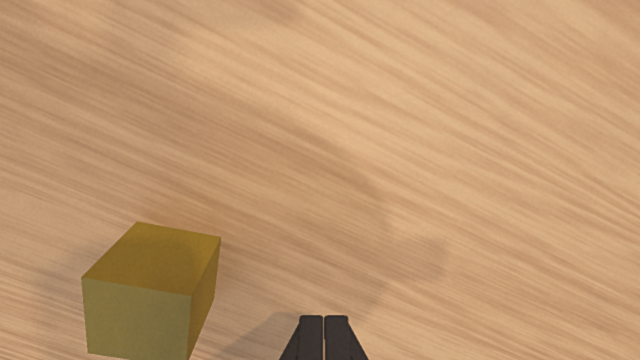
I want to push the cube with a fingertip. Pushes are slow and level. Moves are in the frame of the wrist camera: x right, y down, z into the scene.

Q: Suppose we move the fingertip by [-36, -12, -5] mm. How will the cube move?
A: It slides, and turns counterclockwise by about 25° (seen from above).
